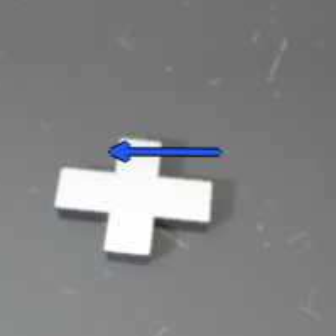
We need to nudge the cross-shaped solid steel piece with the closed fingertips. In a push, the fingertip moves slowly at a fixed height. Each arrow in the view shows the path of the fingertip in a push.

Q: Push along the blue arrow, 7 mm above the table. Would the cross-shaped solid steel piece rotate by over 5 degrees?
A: Yes
